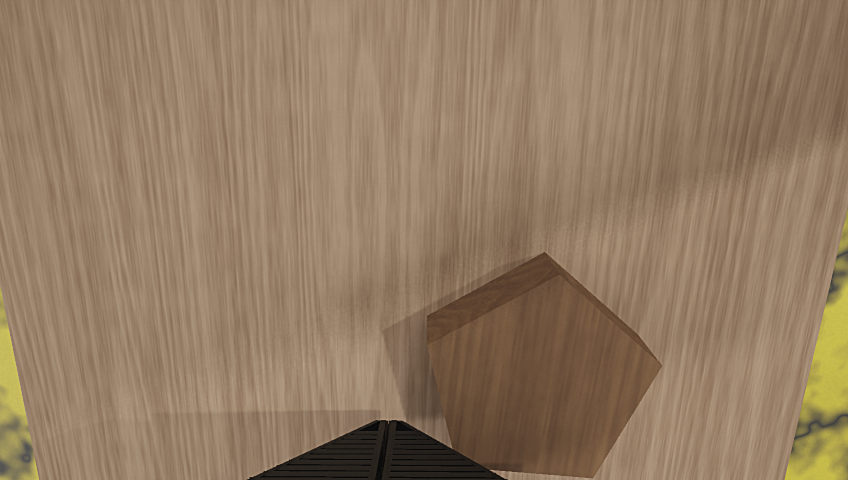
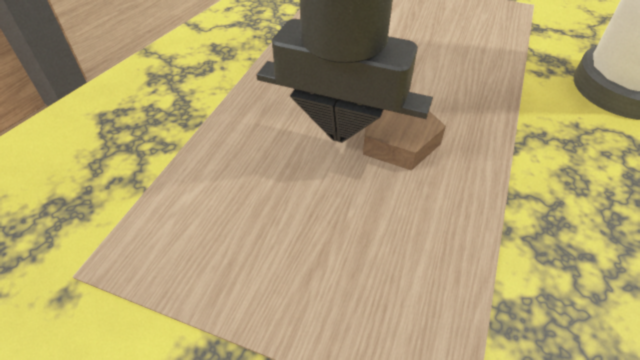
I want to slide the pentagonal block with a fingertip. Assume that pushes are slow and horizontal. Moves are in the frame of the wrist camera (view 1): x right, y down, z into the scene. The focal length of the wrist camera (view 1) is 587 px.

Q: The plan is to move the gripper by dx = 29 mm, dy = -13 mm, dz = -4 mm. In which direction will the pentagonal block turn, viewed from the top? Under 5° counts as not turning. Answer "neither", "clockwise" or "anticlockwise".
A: neither

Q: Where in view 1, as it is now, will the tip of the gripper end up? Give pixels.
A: (485, 397)

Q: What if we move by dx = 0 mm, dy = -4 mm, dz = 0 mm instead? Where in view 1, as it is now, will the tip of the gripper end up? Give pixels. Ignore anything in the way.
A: (388, 426)

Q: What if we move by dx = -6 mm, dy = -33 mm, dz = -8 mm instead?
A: (366, 332)

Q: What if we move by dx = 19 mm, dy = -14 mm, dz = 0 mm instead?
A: (453, 393)

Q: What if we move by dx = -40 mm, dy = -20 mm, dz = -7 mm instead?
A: (250, 376)
